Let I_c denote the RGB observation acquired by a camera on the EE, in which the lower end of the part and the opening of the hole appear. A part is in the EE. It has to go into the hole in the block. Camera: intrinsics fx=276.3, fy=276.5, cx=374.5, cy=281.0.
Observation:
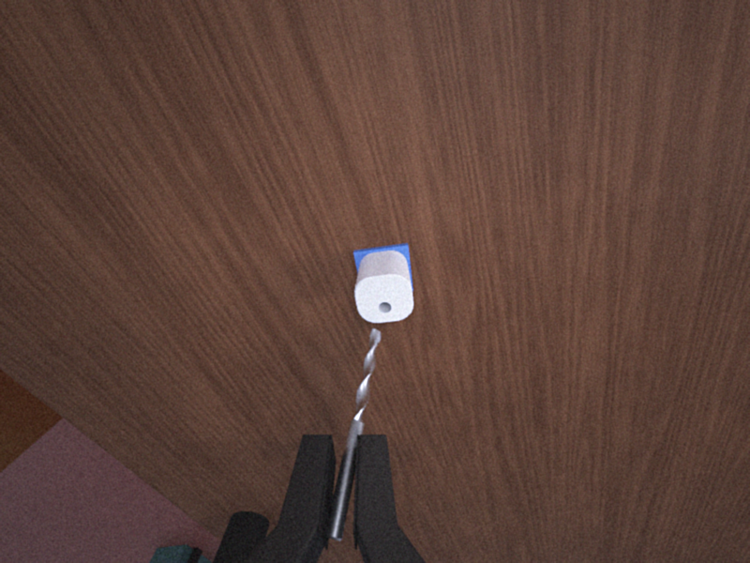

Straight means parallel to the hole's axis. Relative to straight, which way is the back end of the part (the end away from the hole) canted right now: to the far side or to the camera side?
Far side
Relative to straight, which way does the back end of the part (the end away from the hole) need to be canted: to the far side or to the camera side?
Camera side
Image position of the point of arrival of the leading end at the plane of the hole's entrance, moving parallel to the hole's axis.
x=377, y=323
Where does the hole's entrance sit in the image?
x=384, y=307
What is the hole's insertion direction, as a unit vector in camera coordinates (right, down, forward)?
[0.03, -0.47, 0.88]
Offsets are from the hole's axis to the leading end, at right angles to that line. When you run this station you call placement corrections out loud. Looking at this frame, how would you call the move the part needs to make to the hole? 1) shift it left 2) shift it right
2
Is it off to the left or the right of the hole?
left
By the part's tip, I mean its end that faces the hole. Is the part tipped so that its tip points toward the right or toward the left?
Its tip points toward the right.
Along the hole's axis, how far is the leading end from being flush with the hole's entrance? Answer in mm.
6.0 mm
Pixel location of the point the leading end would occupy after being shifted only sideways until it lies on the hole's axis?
x=384, y=314
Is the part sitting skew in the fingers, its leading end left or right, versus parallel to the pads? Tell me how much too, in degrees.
11 degrees right
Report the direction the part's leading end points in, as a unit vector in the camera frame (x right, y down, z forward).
[0.18, -0.72, 0.67]
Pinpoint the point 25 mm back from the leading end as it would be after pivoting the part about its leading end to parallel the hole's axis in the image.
x=375, y=372
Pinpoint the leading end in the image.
x=376, y=331
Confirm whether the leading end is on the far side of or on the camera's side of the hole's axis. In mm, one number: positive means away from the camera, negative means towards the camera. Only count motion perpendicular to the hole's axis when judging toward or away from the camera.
+9.4
